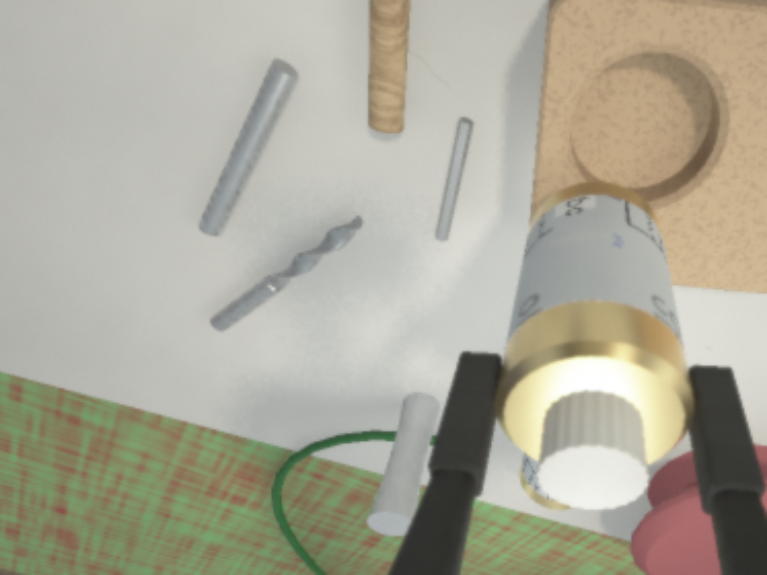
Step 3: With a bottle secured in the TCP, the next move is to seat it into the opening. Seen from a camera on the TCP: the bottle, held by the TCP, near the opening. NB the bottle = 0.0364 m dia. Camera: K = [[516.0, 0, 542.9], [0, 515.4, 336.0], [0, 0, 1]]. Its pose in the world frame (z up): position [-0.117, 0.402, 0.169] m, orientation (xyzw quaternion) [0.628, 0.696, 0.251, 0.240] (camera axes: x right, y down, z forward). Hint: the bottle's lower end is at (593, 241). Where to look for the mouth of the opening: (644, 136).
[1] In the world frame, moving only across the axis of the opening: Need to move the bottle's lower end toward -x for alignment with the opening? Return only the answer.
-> yes

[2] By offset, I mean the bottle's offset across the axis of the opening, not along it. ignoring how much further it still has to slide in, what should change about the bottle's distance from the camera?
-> make it closer

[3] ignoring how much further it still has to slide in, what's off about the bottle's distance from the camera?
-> it's too far

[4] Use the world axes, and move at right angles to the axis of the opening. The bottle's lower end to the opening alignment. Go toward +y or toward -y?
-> +y

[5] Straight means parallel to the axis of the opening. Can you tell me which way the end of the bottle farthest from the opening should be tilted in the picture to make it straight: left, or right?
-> Right

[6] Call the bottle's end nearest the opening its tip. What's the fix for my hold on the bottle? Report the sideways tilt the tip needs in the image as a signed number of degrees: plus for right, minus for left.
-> -3°

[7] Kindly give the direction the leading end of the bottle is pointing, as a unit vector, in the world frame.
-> [-0.01, 0.06, -1.00]

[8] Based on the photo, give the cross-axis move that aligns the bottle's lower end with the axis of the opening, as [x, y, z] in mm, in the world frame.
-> [-26.1, 9.6, 0.0]
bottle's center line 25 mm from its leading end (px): (593, 294)
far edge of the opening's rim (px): (655, 203)
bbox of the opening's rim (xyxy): [570, 53, 721, 205]
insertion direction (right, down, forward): [0.02, -0.65, 0.76]
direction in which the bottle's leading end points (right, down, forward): [0.08, -0.65, 0.75]
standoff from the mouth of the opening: 9.8 mm
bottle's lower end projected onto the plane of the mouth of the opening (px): (592, 223)
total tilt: 3°
